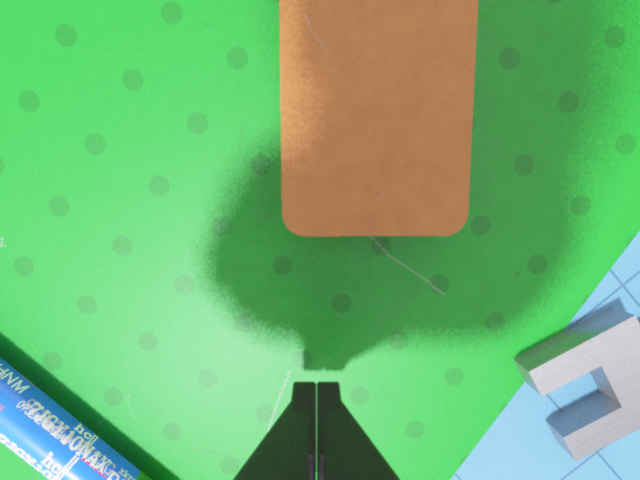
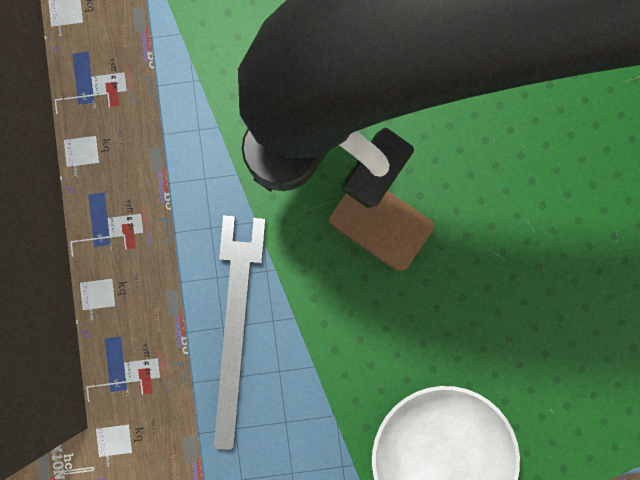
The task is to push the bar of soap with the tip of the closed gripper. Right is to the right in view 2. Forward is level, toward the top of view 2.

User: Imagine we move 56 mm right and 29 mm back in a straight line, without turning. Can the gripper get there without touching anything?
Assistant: No
